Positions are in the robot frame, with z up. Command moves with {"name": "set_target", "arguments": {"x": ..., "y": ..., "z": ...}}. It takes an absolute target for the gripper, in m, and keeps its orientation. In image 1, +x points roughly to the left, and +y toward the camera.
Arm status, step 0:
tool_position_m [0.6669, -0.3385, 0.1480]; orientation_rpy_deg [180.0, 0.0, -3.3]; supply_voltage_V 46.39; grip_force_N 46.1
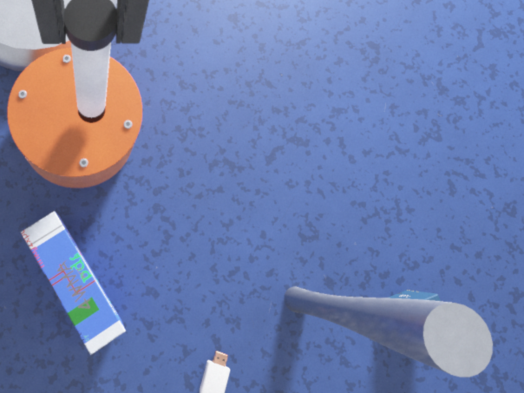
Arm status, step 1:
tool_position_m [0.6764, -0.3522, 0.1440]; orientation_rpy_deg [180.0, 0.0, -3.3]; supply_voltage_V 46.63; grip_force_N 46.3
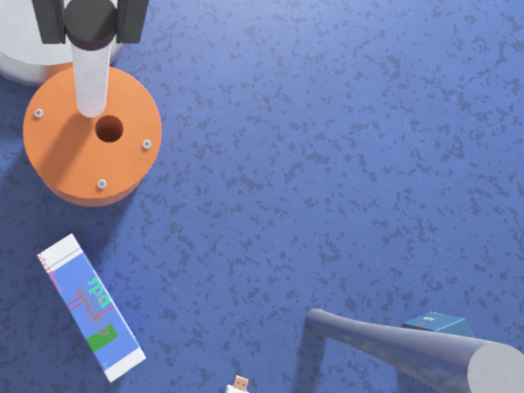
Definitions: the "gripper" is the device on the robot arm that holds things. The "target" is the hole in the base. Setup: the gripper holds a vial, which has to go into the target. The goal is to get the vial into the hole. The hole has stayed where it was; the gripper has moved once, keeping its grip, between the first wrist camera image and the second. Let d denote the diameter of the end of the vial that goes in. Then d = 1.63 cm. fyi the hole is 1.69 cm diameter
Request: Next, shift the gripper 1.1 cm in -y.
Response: {"name": "set_target", "arguments": {"x": 0.6764, "y": -0.3632, "z": 0.1440}}
